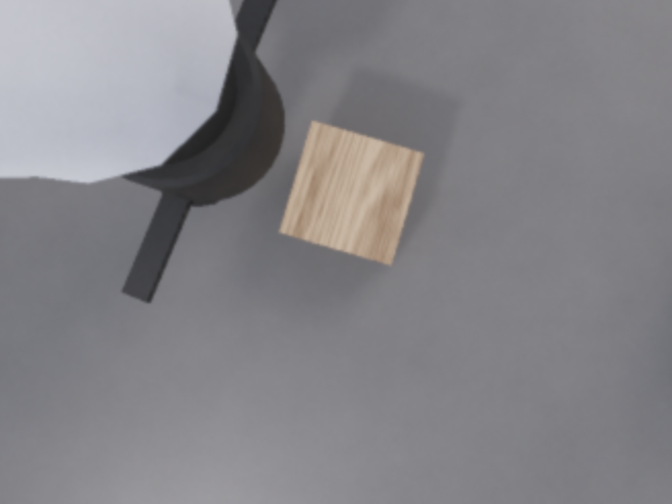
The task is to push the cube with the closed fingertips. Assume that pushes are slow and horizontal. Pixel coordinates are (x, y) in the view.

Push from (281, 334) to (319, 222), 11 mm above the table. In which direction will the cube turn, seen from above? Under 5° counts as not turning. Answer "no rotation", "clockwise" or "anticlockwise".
clockwise
